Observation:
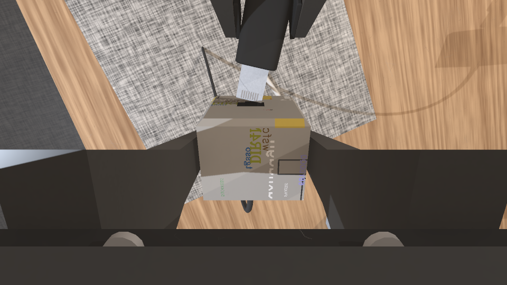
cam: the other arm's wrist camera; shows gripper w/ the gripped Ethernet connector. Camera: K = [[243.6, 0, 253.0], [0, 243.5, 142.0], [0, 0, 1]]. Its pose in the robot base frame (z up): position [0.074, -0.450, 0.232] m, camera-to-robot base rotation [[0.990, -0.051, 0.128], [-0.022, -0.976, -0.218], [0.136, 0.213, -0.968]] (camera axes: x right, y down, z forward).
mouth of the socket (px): (250,104)
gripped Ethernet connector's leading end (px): (249,98)
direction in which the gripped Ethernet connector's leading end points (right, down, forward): [-0.20, 0.88, 0.44]
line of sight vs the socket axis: 75°
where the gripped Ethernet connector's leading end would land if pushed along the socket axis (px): (249,103)
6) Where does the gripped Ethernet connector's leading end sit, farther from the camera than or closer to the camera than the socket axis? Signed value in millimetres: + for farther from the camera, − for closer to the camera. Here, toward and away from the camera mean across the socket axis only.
1.8
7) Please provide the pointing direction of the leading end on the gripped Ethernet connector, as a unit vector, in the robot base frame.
[-0.19, -0.95, -0.27]
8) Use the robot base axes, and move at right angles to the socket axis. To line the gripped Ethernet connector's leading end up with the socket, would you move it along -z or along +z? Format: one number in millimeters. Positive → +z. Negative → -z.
1.8
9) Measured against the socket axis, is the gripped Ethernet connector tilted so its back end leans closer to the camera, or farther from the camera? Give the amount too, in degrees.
3° closer
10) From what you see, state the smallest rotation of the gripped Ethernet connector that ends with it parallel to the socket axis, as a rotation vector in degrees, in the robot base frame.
[-4, -2, 11]
